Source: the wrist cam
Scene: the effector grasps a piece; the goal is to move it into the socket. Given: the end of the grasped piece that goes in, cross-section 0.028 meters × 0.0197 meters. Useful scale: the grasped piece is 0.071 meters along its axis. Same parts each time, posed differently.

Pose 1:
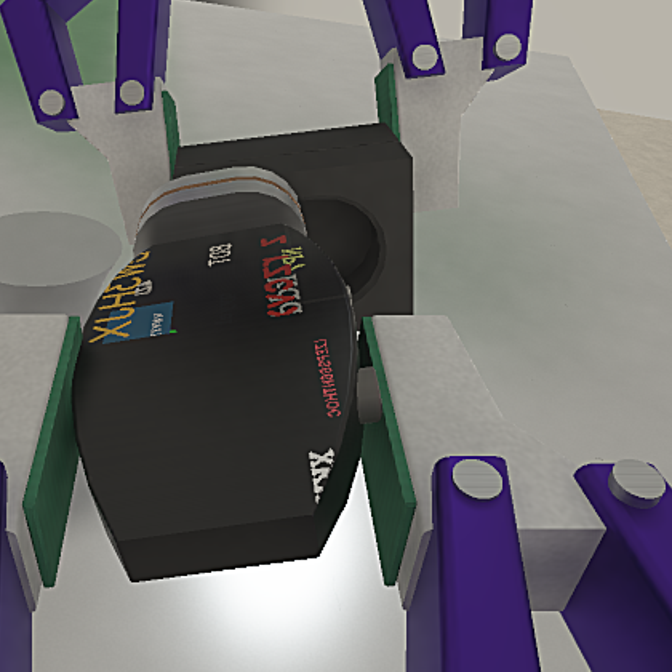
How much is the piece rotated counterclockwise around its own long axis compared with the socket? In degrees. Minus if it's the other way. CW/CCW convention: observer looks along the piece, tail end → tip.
+4
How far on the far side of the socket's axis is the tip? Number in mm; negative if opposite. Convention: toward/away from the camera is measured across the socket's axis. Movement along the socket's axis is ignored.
-9.5
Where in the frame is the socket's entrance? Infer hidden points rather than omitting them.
(298, 259)
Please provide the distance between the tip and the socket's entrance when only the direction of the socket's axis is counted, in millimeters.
0.8

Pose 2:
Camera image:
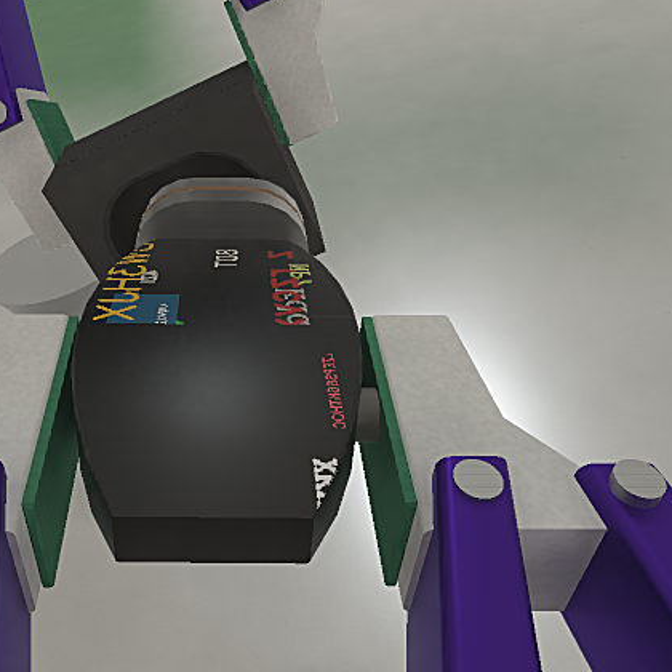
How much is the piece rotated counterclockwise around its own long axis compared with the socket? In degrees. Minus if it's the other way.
-26
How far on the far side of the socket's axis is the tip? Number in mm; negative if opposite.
-1.5
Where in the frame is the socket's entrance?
(187, 222)
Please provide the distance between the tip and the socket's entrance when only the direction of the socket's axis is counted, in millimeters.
5.0

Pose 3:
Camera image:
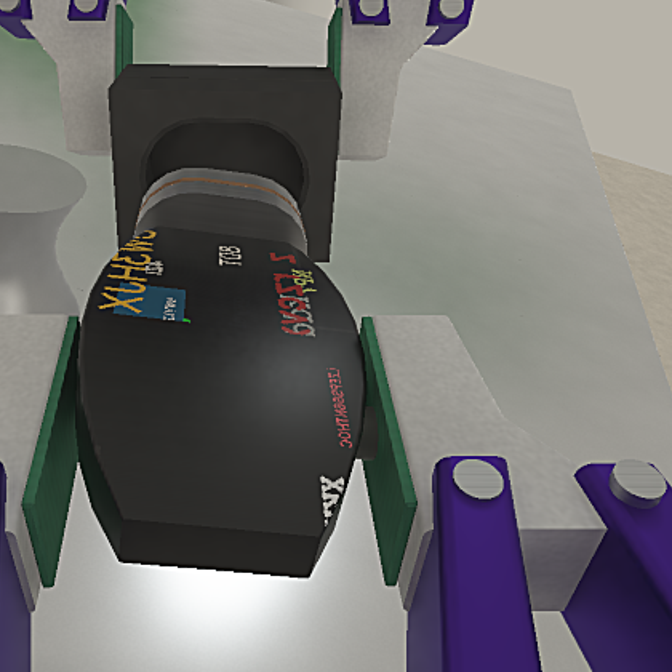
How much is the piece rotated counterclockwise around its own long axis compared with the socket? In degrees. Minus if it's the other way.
-8
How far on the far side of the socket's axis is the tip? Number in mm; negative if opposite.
+3.5
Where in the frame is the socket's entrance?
(224, 180)
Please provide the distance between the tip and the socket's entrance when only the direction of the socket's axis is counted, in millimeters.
11.6

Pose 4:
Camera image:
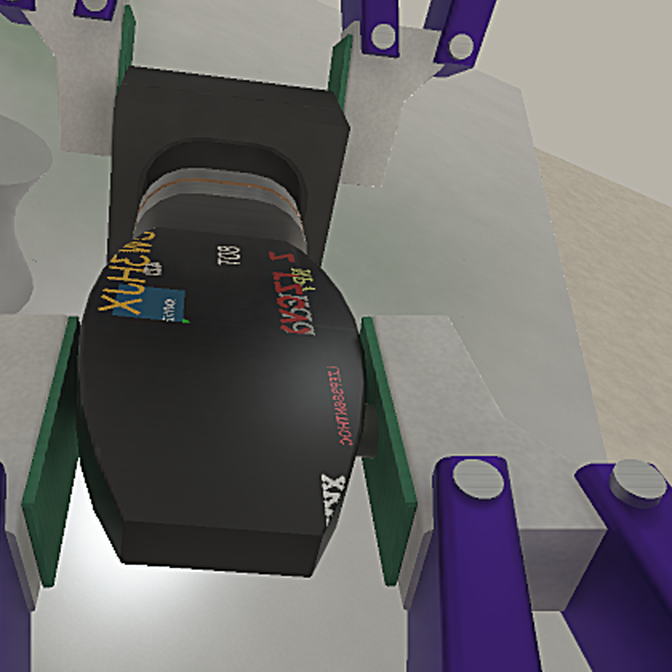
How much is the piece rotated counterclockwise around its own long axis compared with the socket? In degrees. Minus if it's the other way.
0
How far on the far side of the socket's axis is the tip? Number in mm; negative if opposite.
+0.1
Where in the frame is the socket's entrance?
(222, 200)
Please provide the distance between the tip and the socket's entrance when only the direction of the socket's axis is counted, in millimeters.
8.7

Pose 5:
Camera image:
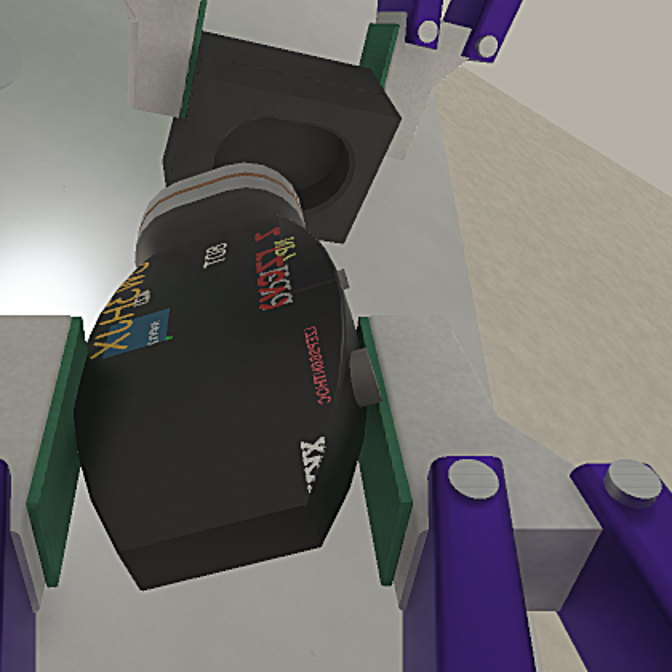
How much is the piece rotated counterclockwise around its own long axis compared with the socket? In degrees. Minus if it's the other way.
+34
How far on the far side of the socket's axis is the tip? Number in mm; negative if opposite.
-11.7
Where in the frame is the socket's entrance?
(283, 169)
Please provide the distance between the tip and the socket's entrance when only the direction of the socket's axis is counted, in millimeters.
26.8
